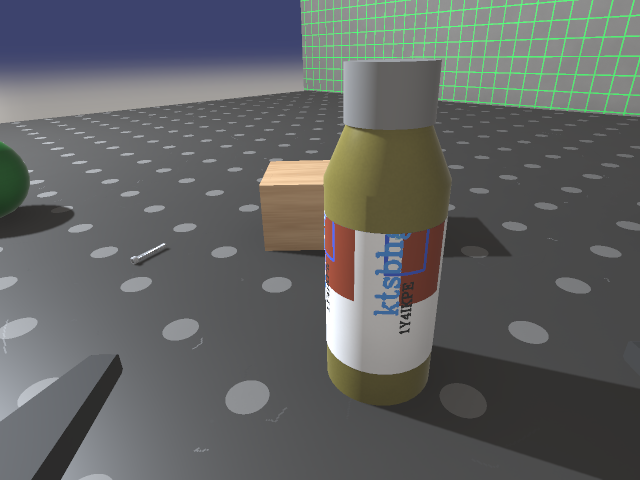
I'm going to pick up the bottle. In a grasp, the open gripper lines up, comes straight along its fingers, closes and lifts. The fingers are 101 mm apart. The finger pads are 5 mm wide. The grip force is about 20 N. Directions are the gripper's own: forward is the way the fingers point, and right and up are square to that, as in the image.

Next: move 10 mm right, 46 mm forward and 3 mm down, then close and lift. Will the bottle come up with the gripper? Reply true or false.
false

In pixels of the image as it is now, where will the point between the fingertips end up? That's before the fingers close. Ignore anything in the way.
(385, 258)
